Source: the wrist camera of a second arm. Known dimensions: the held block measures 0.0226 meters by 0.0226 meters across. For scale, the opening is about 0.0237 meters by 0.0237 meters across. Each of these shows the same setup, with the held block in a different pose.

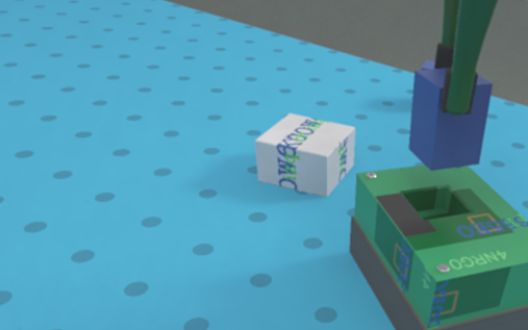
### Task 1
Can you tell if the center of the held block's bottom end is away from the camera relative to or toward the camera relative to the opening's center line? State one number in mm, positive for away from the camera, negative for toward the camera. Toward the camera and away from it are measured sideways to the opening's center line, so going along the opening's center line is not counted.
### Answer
2.5
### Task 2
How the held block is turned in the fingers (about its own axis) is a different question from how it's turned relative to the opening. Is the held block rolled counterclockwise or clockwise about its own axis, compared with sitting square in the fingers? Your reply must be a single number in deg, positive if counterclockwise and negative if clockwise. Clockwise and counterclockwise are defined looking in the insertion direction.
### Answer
20
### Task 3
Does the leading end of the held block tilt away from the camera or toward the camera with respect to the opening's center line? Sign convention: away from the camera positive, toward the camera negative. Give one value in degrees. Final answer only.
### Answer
-1
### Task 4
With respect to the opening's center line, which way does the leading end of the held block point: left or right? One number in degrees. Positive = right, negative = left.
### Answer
2
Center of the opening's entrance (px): (436, 201)

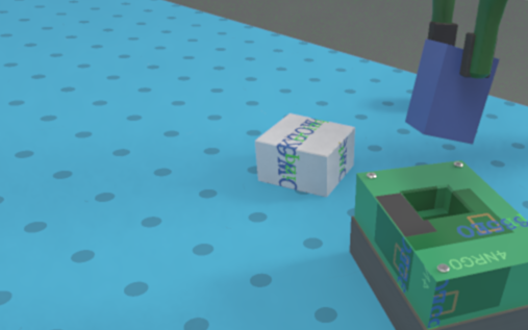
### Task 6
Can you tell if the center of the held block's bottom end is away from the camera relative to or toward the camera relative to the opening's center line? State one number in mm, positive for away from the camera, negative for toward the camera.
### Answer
3.6
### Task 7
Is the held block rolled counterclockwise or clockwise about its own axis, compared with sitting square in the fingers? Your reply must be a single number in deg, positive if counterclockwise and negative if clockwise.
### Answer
-7
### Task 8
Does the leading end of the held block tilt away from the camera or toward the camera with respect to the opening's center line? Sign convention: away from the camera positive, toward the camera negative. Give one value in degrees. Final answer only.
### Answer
-15
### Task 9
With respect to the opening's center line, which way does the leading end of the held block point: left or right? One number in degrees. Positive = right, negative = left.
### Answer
-7
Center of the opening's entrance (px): (436, 201)

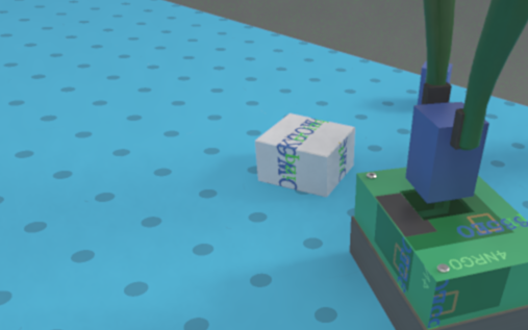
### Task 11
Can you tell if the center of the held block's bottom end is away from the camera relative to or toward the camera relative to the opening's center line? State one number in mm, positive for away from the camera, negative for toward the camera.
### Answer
0.0
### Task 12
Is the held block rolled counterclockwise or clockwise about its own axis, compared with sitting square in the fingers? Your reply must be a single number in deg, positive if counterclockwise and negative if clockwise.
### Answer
0
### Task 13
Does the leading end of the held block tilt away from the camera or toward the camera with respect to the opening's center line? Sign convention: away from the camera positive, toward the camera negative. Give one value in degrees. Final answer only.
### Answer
0
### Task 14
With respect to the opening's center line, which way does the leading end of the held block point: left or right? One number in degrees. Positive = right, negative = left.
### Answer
0
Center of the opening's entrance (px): (436, 201)

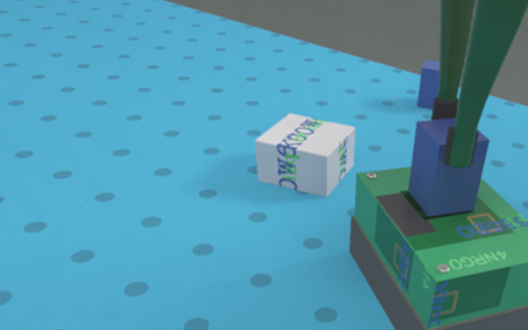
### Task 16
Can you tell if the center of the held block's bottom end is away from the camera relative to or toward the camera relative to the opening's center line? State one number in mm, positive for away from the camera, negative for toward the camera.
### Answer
1.5
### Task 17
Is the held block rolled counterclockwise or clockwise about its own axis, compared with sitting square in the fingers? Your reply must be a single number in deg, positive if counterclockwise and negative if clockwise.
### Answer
15
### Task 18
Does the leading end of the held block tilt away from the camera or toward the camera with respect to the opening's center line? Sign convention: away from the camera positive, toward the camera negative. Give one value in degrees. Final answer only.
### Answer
0
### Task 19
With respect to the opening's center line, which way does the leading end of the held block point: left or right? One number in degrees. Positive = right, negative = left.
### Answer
0
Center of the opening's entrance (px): (436, 201)

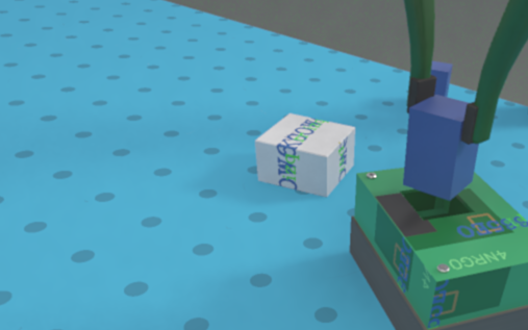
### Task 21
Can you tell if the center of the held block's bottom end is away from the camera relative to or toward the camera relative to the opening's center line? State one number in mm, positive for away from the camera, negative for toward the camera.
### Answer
-2.0
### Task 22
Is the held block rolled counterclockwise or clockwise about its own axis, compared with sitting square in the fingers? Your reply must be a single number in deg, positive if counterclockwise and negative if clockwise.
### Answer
17
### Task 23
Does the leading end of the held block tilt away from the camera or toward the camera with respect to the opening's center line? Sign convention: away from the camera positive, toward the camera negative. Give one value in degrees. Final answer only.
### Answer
-2
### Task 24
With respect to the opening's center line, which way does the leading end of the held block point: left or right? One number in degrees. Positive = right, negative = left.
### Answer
2
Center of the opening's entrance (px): (436, 201)

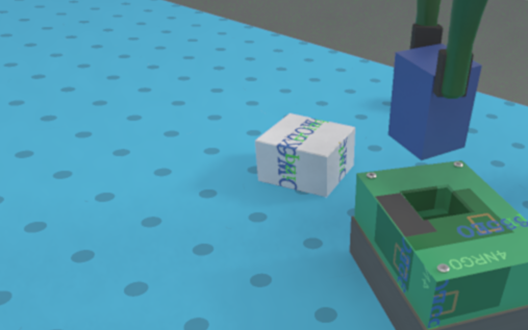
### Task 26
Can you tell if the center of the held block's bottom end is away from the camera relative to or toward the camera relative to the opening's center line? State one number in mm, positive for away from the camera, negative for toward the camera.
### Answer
-4.6
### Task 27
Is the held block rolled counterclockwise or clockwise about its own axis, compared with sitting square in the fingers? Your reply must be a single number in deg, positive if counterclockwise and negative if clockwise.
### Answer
22
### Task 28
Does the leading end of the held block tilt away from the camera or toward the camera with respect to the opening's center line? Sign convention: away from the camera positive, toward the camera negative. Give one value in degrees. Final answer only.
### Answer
4
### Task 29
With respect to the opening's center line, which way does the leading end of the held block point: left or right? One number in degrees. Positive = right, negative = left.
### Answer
-1
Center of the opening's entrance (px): (436, 201)

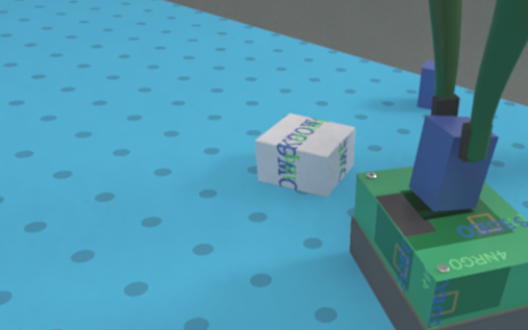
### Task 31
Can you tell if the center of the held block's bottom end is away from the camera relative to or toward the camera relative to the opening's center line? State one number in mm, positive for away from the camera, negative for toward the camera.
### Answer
1.0
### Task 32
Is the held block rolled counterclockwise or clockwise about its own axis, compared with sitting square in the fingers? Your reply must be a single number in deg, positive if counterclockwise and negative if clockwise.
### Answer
6
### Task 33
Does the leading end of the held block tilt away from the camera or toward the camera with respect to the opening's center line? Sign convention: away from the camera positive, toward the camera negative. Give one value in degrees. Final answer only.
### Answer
-5
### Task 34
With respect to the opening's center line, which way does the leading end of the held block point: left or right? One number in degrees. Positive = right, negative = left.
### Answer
-5
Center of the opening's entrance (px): (436, 201)

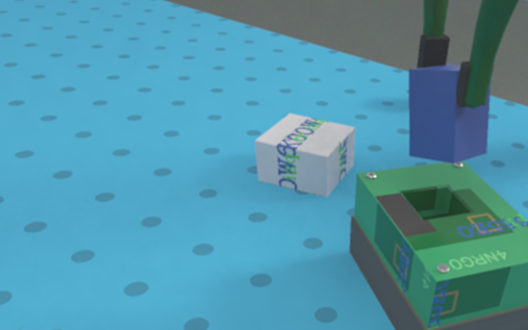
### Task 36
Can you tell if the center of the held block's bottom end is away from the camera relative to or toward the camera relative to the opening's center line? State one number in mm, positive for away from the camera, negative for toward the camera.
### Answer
-5.4
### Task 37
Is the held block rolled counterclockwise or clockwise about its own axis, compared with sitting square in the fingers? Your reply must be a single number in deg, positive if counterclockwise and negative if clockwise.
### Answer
24
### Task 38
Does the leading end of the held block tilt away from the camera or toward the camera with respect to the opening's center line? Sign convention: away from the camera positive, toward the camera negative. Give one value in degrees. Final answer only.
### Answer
-13
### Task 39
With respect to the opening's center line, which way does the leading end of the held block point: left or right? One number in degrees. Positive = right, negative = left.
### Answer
8
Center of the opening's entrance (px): (436, 201)
